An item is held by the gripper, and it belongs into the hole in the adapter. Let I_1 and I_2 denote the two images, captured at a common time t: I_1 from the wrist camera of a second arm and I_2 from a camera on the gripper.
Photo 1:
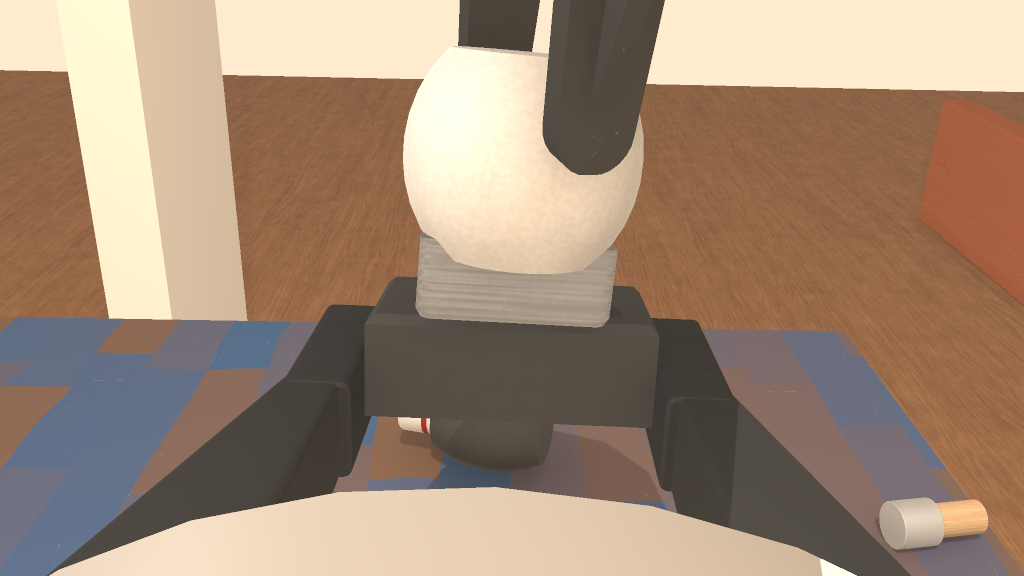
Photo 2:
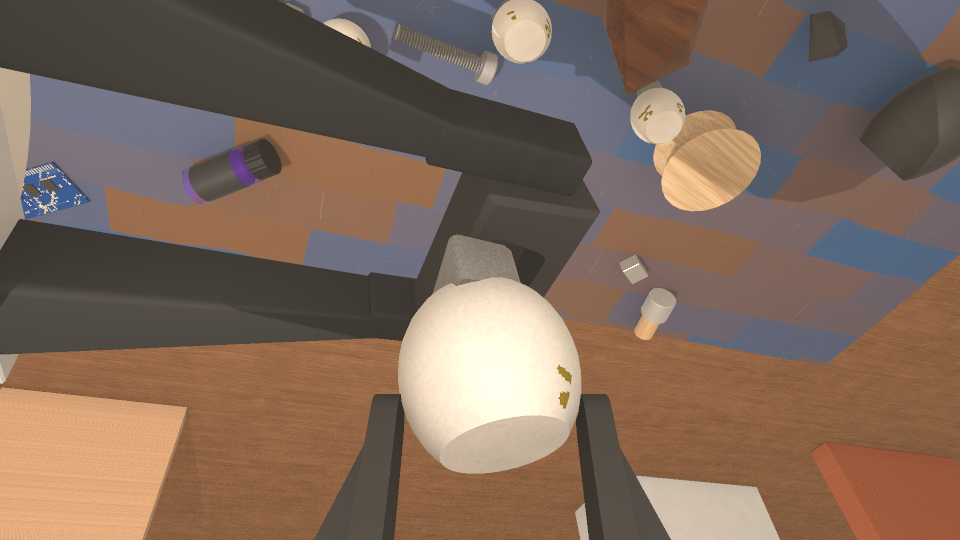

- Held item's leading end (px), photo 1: (508, 309)
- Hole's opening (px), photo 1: (528, 301)
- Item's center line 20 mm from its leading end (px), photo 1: (521, 178)
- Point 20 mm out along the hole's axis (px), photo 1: (534, 177)
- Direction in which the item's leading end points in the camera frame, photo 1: [-0.09, 0.96, 0.27]
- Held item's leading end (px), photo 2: (467, 279)
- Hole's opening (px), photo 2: (498, 288)
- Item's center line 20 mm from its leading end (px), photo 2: (485, 359)
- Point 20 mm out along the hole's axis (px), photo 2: (522, 362)
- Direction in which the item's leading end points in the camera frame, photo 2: [-0.19, -0.76, 0.62]
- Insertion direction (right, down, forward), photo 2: [-0.22, -0.73, 0.65]
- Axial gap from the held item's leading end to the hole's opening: 1 mm
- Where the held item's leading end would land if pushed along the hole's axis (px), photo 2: (466, 275)
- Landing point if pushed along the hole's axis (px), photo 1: (508, 315)

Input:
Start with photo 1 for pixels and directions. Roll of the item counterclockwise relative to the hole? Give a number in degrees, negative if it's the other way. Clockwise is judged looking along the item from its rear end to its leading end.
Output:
8

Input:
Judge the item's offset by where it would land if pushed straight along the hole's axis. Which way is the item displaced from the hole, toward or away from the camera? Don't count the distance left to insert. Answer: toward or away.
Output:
toward

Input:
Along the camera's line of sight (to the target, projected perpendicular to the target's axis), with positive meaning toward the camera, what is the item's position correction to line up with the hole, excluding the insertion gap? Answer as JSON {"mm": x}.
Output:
{"mm": -9}

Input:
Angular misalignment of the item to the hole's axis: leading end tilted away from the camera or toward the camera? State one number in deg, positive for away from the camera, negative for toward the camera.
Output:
1

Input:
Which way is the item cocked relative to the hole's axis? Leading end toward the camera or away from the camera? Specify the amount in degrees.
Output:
1 degree away

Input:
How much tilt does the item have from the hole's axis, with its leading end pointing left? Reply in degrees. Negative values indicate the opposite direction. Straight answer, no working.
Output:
3

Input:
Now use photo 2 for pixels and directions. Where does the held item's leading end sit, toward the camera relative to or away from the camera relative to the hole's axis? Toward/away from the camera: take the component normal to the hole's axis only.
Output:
Toward

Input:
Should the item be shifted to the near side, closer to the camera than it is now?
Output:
No

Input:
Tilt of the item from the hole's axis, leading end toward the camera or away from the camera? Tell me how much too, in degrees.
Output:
2 degrees toward

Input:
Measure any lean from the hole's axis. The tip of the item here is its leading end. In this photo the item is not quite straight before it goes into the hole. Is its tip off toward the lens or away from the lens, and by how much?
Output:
Toward the lens, 2°
